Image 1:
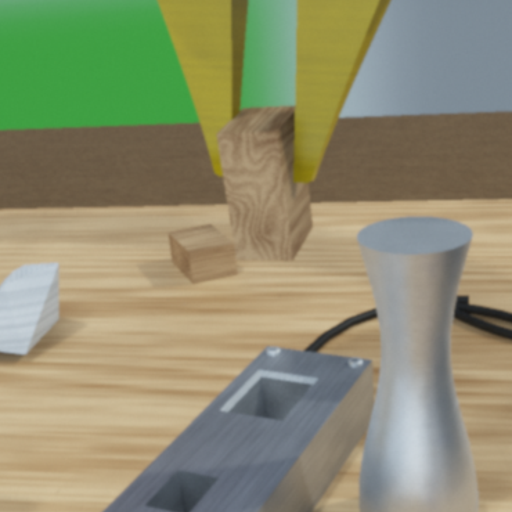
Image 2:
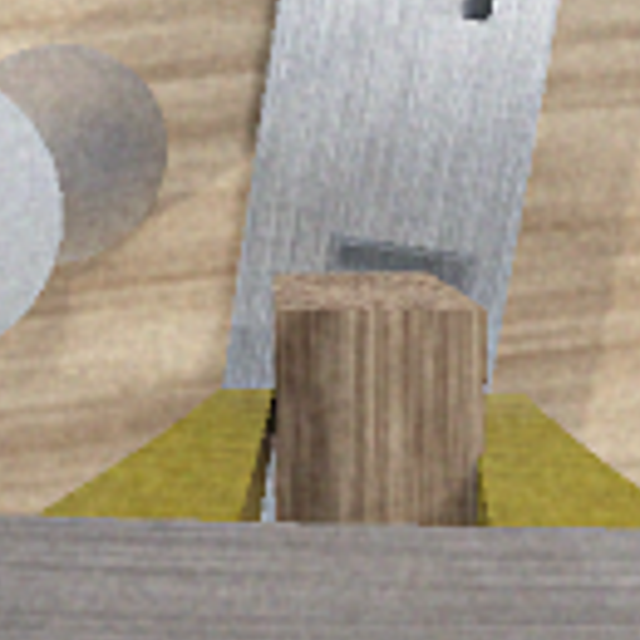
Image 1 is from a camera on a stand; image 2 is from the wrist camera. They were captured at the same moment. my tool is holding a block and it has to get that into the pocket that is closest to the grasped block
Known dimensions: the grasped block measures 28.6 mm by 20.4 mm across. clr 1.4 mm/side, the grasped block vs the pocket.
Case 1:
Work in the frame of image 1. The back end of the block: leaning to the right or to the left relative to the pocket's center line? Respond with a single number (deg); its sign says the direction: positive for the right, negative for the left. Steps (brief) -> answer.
Tip at (275, 243)
30 mm back along its center line: (264, 162)
If it were straight, that would be at (269, 160)
The difference has a component of 4.7 px to the left
At about 2.94 px/mm, that's 4.7 / 2.94 = 1.6 mm
Its back end leans asin(1.6 / 30) = 3° that way, so its tip points to the right
Final answer: -3
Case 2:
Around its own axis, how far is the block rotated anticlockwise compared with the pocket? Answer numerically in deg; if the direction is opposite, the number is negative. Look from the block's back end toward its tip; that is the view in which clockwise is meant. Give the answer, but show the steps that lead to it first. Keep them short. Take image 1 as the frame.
Across its tip, its midline runs from (248, 243) to (303, 242)
Matched to the pocket, that would run from (250, 241) to (302, 244)
So it's rolled about 8° anticlockwise
Final answer: 8
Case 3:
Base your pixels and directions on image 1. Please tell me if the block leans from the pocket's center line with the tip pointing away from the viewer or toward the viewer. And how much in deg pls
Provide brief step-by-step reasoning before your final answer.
If it were straight, the block would be seen about 71° from end-on
It's seen about 67° from end-on
Its back end leans 71 - 67 = 4° toward the viewer, so its tip points away from the viewer
Final answer: away, 4°
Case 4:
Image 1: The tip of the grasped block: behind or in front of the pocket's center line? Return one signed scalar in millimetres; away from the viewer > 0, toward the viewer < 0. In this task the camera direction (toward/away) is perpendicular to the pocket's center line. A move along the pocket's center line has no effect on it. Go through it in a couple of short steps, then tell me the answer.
Image 1: tip at (275, 243), pocket at (270, 394)
Image 2: tip at (350, 382), pocket at (390, 340)
Let g be the gap along the axis, d the offset away from image 1's camera, and s the offset to the right in image 1
s ≈ 6.6 mm
In image 1 it looks 53.0 mm out along the axis: 0.88 g + 0.48 d = 53.0
In image 2 it looks 3.6 mm out along the axis: 0.22 g + 0.98 d = 3.6
Solving: g = 66.3 mm, d = -11.2 mm
Final answer: -11.2
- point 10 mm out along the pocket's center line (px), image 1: (268, 371)
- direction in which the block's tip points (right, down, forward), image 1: [0.12, 0.88, 0.47]
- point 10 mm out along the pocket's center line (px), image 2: (394, 352)
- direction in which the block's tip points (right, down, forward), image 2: [-0.11, -0.17, 0.98]
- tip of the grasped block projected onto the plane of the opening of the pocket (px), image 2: (335, 292)
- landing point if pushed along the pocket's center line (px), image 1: (288, 406)
